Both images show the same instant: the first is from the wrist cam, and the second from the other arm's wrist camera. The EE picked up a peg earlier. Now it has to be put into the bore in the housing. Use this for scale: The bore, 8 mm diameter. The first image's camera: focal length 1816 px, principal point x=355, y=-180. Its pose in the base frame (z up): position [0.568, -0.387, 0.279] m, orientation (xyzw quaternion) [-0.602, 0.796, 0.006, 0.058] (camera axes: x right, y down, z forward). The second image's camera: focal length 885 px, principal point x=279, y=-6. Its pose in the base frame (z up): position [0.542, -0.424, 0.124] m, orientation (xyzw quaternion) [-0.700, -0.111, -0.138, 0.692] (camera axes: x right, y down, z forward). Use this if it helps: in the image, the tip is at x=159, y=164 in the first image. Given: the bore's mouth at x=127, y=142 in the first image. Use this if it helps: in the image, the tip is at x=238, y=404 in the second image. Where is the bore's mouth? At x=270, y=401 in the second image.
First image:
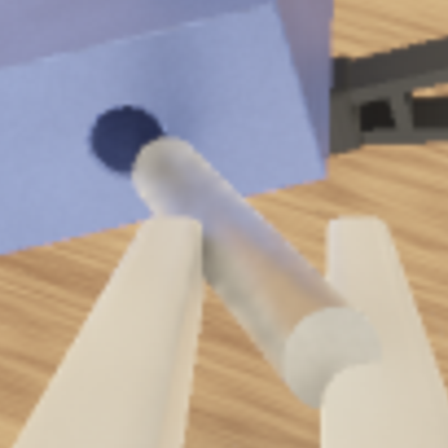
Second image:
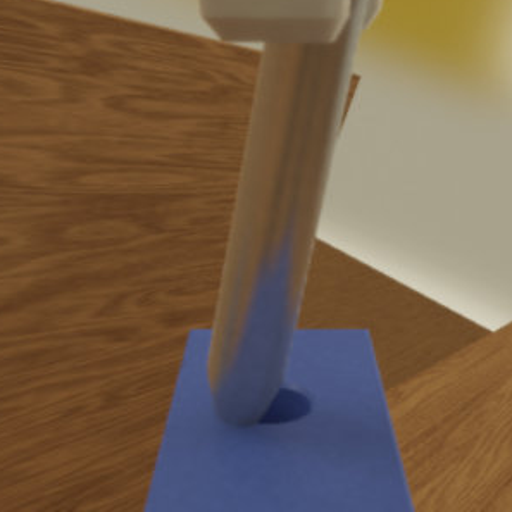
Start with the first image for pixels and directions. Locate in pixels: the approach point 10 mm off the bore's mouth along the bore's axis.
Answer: x=115, y=185
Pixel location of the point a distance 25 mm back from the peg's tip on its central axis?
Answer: x=207, y=218
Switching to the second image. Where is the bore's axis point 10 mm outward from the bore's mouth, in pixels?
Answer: x=270, y=299
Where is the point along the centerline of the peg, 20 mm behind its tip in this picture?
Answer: x=274, y=227
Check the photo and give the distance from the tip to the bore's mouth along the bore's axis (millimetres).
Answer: 1.1 mm
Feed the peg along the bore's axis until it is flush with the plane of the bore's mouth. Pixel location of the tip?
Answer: x=238, y=416
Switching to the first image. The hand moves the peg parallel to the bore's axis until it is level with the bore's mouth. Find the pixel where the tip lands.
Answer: x=160, y=159
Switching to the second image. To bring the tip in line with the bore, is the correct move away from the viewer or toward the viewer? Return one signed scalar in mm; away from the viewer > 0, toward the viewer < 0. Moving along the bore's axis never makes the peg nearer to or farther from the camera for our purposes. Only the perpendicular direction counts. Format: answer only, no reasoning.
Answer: 2.8
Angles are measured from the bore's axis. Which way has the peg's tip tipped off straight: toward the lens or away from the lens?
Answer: Away from the lens, by 20°.
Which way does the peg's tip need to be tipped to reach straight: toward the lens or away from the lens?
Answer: Toward the lens, by 20°.
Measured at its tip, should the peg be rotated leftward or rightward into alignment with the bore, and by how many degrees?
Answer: Rightward, 9°
